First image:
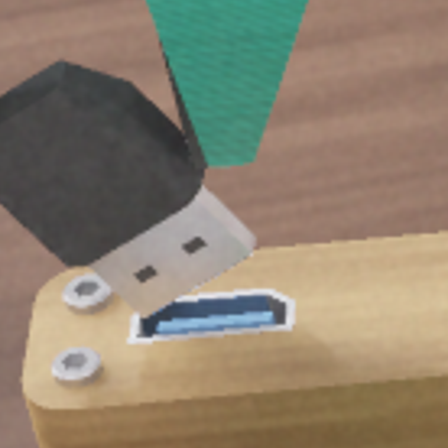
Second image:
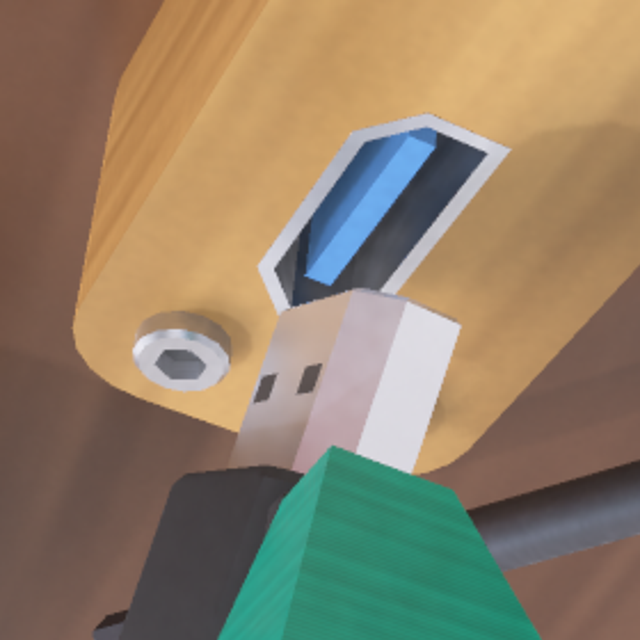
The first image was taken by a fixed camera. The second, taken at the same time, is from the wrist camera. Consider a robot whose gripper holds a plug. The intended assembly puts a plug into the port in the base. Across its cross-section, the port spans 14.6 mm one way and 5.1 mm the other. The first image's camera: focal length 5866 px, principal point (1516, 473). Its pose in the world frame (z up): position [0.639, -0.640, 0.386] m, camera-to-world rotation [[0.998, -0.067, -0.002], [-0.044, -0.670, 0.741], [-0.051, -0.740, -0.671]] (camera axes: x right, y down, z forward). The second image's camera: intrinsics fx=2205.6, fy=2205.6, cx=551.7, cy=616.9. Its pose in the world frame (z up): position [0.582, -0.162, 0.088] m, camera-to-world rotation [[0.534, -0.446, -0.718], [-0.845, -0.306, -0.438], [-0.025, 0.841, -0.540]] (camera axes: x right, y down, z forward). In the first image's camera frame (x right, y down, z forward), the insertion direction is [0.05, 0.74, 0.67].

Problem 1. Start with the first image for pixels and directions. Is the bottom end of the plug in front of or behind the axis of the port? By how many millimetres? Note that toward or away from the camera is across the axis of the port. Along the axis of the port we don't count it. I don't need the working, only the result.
In front, 0.1 mm

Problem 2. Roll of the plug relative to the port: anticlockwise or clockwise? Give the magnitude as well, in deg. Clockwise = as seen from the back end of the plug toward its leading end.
Clockwise, 1°

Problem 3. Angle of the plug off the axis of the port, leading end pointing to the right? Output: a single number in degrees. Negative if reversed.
28

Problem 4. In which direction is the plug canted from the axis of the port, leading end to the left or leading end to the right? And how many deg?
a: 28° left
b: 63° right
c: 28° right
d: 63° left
c

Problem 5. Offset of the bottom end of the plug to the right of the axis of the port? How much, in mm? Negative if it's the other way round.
0.0

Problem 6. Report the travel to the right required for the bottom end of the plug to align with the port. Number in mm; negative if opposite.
0.0
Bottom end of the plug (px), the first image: (202, 273)
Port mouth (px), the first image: (213, 314)
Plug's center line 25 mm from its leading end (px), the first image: (26, 106)
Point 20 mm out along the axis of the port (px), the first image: (171, 157)
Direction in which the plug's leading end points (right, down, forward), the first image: [0.54, 0.62, 0.56]
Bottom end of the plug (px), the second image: (360, 315)
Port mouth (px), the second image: (366, 226)
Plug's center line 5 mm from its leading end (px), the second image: (325, 417)
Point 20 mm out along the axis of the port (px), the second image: (333, 577)
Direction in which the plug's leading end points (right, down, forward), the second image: [0.31, -0.94, 0.12]
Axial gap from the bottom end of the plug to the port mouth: 5.4 mm
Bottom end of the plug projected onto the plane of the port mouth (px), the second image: (368, 227)
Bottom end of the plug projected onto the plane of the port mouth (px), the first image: (213, 315)
